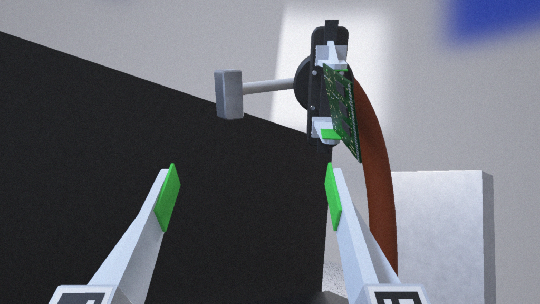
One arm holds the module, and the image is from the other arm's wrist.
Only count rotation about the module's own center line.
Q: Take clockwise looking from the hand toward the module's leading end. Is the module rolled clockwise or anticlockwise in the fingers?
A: Clockwise

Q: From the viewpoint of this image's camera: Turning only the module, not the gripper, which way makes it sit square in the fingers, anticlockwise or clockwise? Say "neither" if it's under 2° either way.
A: Clockwise

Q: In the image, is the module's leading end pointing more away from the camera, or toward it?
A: Toward

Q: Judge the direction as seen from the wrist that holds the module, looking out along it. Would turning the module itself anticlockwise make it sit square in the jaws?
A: Yes
